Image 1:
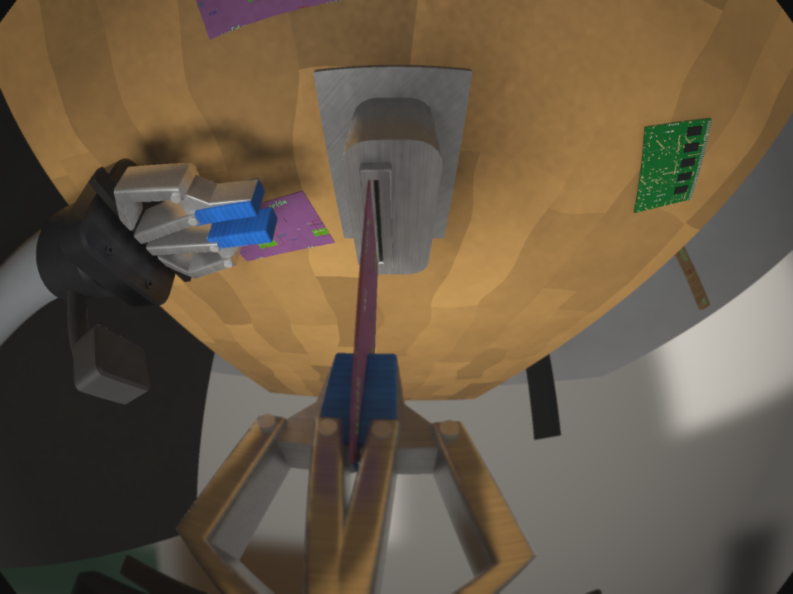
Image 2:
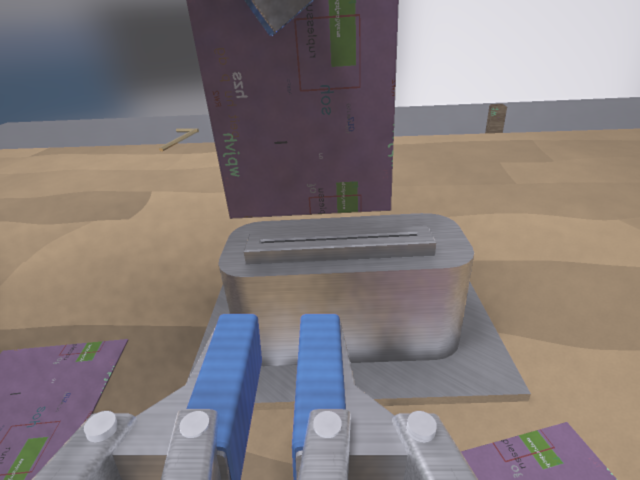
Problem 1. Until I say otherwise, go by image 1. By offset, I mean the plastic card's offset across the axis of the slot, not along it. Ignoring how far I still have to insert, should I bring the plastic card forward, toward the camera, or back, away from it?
I should bring it back.
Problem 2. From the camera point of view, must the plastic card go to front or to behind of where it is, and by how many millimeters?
To behind, 9.1 mm
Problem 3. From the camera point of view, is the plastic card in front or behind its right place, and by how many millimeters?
In front, 9.1 mm
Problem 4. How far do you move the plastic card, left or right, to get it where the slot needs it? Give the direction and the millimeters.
2.2 mm right
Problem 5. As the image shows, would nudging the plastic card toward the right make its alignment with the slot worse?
No
